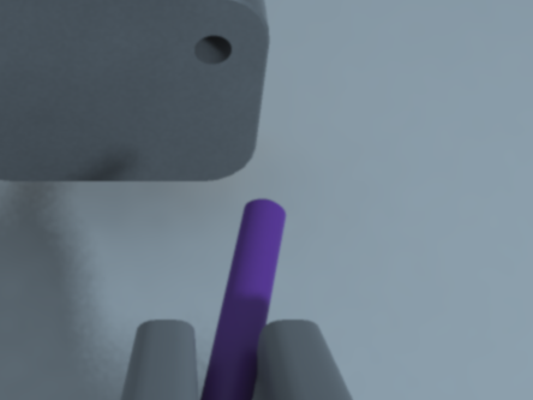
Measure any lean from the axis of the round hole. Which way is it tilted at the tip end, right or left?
right
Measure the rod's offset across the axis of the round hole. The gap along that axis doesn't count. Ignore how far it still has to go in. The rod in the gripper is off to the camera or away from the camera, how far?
To the camera, 0.9 mm.
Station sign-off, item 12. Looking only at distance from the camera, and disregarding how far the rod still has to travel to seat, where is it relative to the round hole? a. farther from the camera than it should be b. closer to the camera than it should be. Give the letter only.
b
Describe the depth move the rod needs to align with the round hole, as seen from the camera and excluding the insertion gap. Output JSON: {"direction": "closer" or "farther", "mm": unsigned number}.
{"direction": "farther", "mm": 0.9}
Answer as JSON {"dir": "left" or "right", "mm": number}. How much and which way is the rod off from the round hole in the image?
{"dir": "right", "mm": 5.3}
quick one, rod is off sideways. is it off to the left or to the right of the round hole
to the right
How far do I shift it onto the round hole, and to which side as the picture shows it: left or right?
5.3 mm to the left
